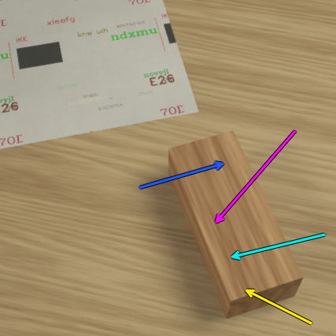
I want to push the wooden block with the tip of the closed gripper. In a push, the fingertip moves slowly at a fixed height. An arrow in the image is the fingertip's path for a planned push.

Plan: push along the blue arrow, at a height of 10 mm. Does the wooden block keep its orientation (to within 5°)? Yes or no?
No
